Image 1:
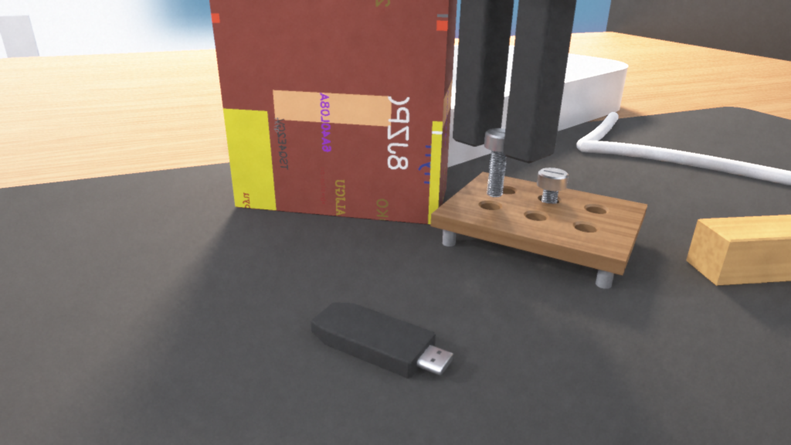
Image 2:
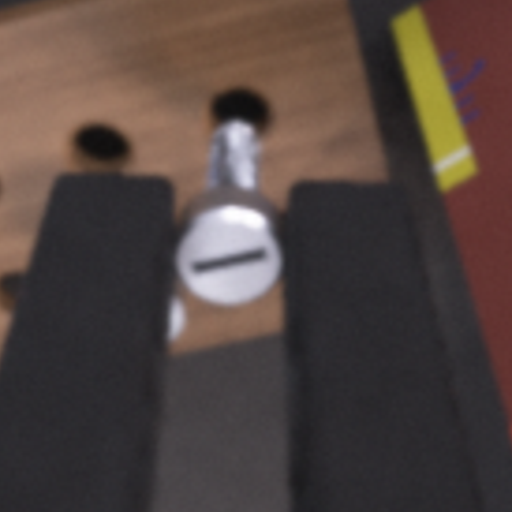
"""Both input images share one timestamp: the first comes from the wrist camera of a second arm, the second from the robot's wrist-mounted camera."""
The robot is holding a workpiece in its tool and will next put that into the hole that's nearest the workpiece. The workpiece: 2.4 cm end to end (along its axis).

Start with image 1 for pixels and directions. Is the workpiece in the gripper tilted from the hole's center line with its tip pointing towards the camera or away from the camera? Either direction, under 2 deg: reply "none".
none
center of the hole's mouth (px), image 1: [490, 205]
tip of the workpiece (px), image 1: [494, 194]
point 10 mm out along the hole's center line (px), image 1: [492, 180]
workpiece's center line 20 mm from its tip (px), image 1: [500, 144]
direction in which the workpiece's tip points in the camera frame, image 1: [-0.02, 0.90, 0.45]
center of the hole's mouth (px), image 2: [238, 119]
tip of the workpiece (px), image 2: [235, 145]
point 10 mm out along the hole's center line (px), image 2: [237, 159]
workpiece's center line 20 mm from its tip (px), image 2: [230, 237]
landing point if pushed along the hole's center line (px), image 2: [235, 130]
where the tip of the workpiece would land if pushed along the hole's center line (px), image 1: [493, 204]
